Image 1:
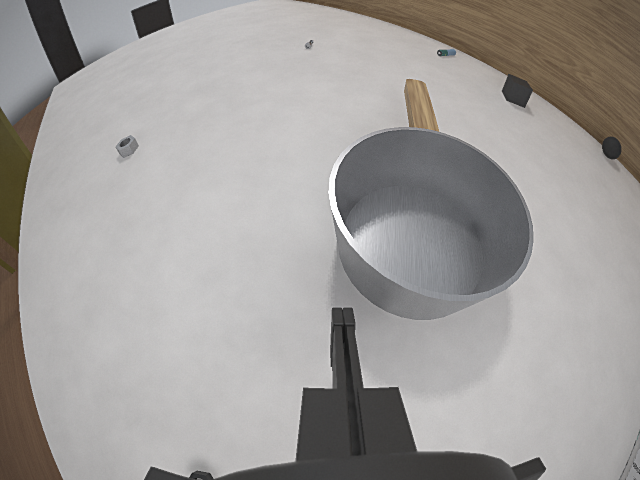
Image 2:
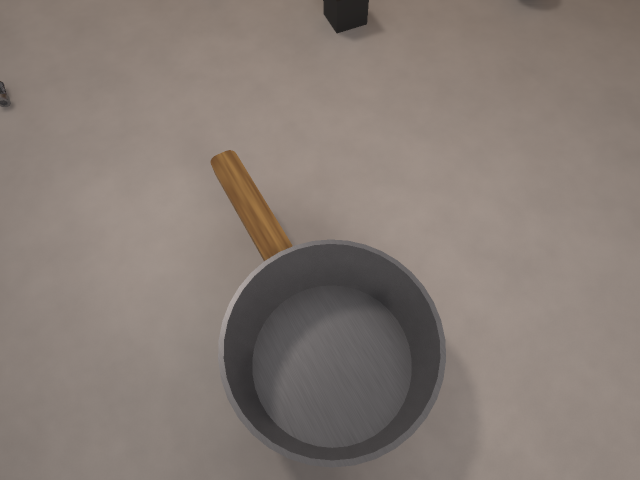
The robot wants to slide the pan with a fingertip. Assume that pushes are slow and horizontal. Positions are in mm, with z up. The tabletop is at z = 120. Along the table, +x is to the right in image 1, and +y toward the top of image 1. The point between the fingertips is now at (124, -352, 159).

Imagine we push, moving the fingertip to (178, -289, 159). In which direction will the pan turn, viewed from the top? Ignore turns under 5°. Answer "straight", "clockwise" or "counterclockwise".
straight

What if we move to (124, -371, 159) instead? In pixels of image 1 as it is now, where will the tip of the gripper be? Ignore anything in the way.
(341, 363)

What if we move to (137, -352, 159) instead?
(365, 328)

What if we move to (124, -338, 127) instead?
(337, 319)

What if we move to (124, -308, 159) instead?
(338, 256)

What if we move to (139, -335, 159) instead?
(367, 299)

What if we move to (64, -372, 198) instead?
(196, 347)

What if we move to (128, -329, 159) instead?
(345, 288)

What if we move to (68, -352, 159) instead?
(237, 326)
